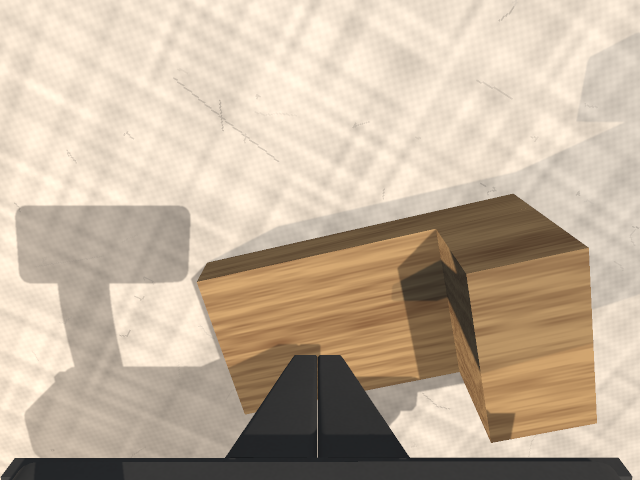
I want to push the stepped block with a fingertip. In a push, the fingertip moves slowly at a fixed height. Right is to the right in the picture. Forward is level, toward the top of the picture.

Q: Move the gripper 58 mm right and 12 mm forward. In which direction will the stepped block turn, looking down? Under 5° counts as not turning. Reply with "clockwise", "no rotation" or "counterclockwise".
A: no rotation

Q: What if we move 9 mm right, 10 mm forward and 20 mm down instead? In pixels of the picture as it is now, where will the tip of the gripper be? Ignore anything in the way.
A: (345, 301)
